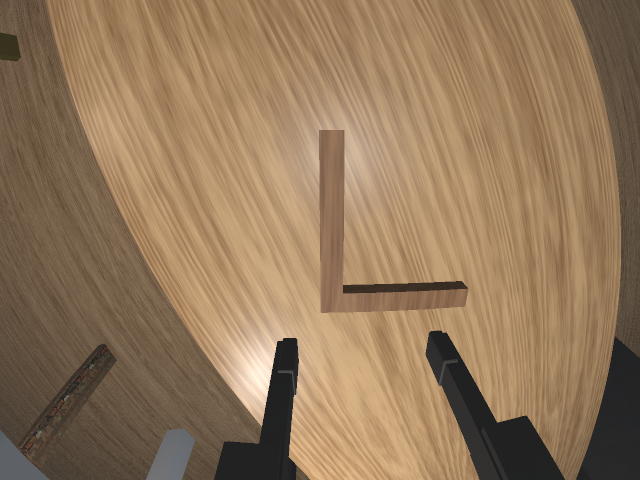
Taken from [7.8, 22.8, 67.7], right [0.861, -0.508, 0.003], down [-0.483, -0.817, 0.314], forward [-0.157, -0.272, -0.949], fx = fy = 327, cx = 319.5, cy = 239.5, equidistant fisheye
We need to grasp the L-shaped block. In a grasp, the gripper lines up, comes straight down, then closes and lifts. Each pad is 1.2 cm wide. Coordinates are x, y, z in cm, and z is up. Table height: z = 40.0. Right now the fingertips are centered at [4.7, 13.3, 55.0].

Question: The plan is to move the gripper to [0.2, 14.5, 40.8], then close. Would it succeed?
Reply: No

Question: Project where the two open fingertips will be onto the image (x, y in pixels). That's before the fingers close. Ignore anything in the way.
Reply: [258, 263] and [329, 262]

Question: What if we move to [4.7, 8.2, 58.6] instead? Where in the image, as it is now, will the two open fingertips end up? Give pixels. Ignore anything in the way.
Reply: [352, 461] and [475, 445]

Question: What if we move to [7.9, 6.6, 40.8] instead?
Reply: [373, 291] and [438, 288]
